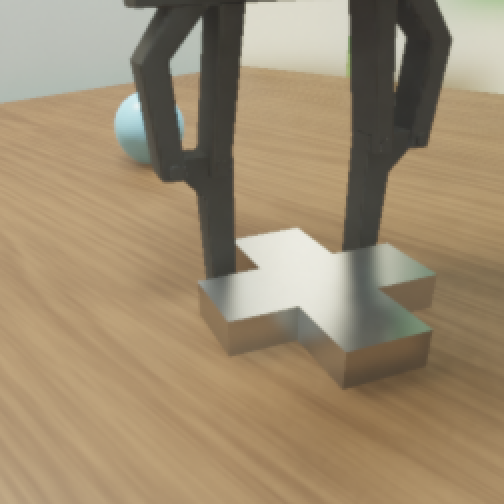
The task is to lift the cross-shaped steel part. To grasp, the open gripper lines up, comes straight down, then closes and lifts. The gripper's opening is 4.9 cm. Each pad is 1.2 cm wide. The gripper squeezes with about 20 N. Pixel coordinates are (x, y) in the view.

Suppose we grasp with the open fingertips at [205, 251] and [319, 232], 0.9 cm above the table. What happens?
It's held firmly, and lifts cleanly.
